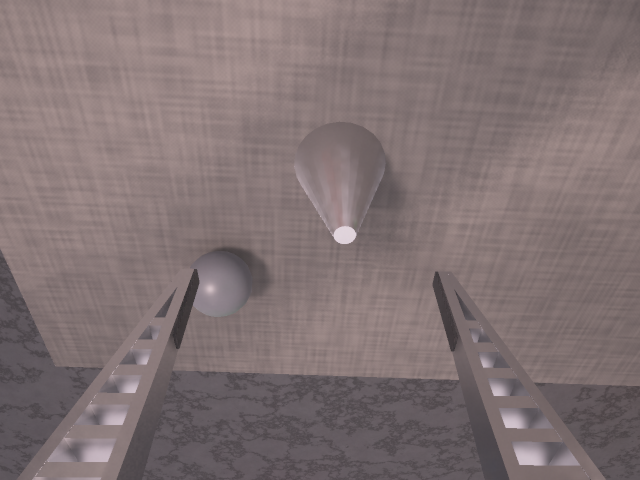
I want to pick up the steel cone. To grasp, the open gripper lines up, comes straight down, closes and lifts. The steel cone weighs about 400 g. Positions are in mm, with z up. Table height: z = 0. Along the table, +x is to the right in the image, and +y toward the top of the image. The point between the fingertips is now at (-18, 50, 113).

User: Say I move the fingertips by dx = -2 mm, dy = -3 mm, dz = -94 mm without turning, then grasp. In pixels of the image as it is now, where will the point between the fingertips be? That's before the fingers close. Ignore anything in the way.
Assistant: (312, 153)

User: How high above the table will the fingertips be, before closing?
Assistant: 19 mm

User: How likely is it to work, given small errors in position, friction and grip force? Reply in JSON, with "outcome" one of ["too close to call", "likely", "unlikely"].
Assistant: {"outcome": "unlikely"}
